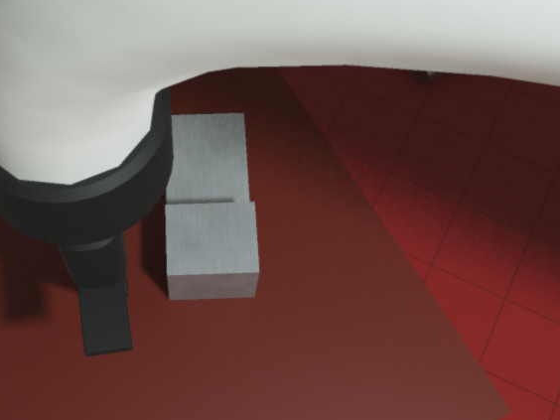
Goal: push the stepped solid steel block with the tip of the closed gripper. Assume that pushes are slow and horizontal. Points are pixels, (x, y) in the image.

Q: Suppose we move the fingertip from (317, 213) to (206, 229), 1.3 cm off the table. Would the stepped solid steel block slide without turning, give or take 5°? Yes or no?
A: Yes
